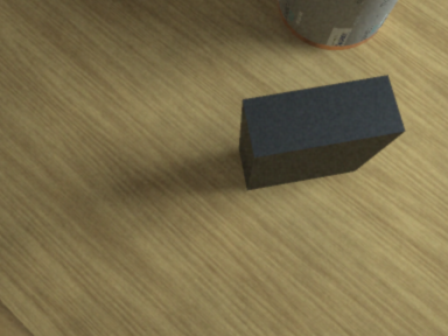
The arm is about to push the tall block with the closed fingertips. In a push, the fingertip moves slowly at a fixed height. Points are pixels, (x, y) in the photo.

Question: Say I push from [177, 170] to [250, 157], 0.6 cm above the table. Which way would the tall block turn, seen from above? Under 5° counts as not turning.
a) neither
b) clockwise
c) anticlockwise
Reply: a
